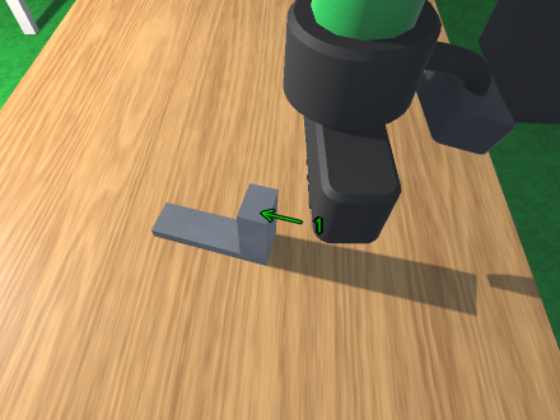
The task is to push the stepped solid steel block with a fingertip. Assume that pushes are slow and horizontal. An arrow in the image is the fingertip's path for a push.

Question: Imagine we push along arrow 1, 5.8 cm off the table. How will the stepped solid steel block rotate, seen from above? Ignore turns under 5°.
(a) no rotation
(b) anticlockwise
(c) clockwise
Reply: a
